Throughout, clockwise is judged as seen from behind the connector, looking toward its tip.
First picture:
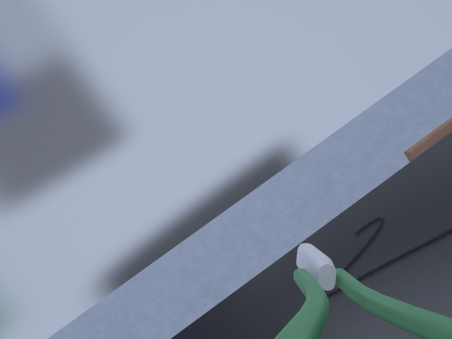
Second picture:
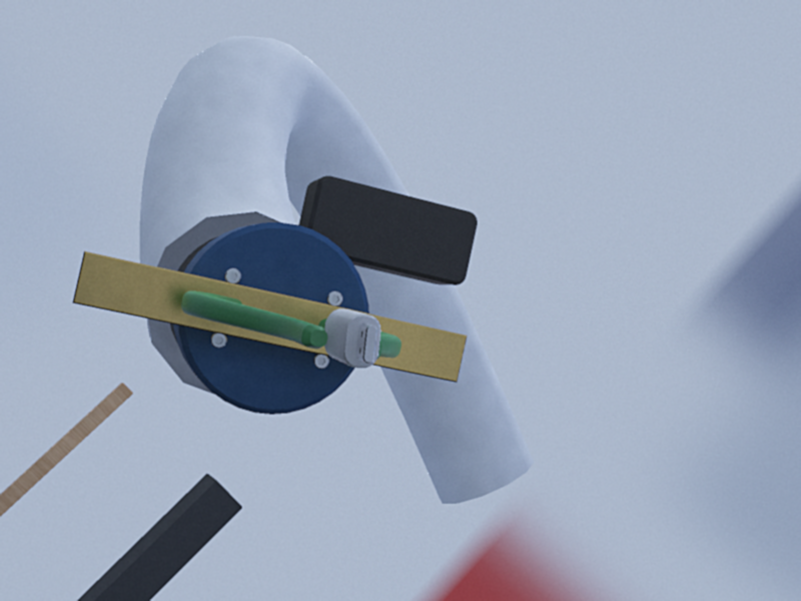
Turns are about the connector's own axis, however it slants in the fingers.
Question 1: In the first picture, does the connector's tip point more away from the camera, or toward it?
Away

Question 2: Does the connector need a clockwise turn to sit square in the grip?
No

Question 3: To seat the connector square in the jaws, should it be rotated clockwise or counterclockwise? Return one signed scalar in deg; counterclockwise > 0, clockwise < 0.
6
